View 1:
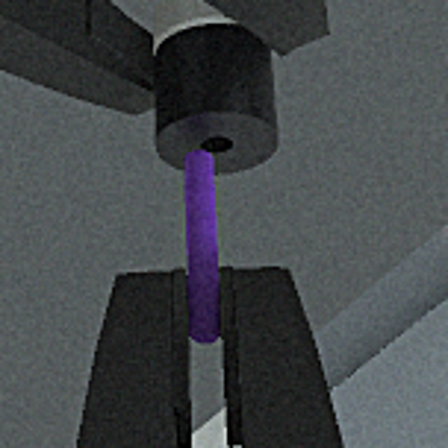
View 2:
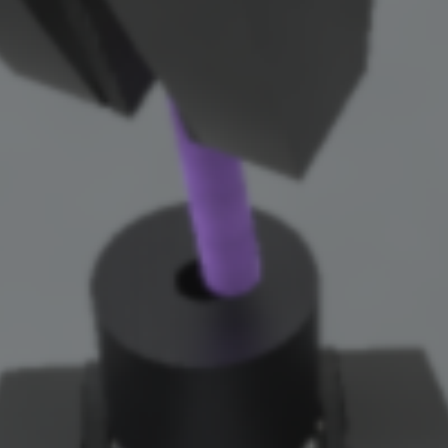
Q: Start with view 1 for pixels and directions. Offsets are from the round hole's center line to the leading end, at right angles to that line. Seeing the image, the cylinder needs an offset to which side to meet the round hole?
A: The right

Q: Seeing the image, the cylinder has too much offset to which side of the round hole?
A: The left

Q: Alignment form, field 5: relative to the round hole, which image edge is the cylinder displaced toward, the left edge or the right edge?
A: Left edge

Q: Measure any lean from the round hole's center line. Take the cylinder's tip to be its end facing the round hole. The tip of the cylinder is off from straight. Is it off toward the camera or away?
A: away

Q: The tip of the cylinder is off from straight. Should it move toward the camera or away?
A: toward

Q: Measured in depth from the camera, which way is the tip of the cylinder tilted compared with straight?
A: Away from the camera
